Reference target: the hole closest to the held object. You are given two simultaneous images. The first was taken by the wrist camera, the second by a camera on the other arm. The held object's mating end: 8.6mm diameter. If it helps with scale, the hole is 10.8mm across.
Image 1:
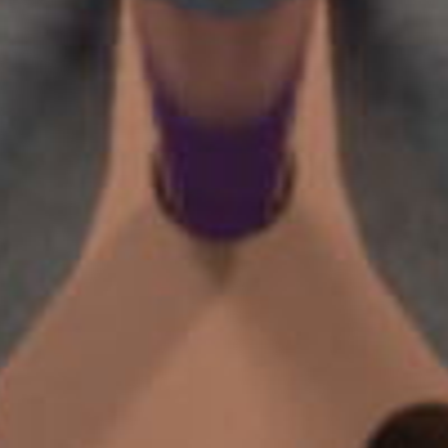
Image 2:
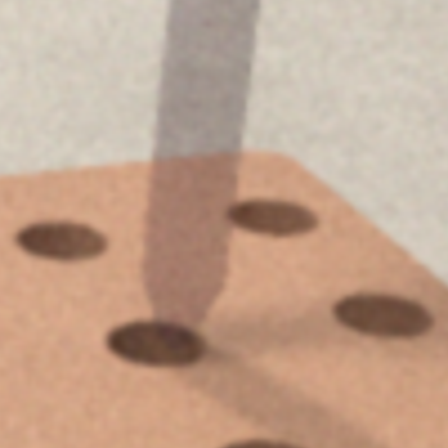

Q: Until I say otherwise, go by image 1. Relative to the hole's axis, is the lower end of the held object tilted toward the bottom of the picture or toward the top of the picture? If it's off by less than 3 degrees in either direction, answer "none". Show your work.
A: Lower end at (223, 194)
50 mm back along its center line: (223, 79)
If it were straight, that would be at (228, 75)
The difference has a component of 4.0 px toward the bottom of the picture
At about 18.53 px/mm, that's 4.0 / 18.53 = 0.2 mm
Its back end leans asin(0.2 / 50) = 0° that way
=> none

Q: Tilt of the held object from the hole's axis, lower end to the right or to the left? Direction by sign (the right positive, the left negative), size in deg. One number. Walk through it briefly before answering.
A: Lower end at (223, 194)
50 mm back along its center line: (223, 79)
If it were straight, that would be at (228, 75)
The difference has a component of 4.5 px to the left
At about 18.53 px/mm, that's 4.5 / 18.53 = 0.2 mm
Its back end leans asin(0.2 / 50) = 0° that way
=> 0

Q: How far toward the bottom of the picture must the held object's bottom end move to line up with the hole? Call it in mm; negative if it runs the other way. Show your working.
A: Lower end at (223, 194), hole at (223, 168)
Gap along the axis ≈ 0.2 mm
Pushed straight in, it lands at (223, 194)
Its miss has a component of 26.0 px toward the bottom of the picture
Scale that way ≈ 13.93 px/mm
Offset = 26.0 / 13.93 = 1.9 mm
=> -1.9
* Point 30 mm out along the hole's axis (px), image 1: (225, 101)
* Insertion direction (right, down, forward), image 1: [0.00, 0.33, 0.94]
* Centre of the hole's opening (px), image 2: (156, 344)
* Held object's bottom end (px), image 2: (174, 345)
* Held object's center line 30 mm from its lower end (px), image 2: (205, 71)
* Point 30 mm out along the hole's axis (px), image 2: (185, 70)
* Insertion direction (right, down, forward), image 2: [-0.01, 0.87, 0.50]
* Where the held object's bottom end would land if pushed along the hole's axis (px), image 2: (174, 346)
